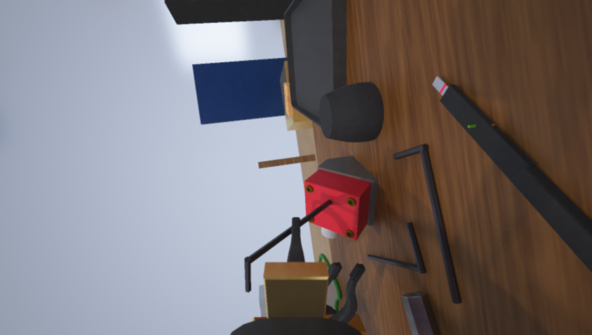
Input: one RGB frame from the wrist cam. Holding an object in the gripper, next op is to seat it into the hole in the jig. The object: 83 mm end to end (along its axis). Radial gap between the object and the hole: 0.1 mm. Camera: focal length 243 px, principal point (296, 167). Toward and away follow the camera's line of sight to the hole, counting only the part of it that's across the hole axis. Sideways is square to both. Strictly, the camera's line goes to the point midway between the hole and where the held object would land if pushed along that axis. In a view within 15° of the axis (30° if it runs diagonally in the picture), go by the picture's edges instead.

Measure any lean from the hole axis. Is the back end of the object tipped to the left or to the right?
left

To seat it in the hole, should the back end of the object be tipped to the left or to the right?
right

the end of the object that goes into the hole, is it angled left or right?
right
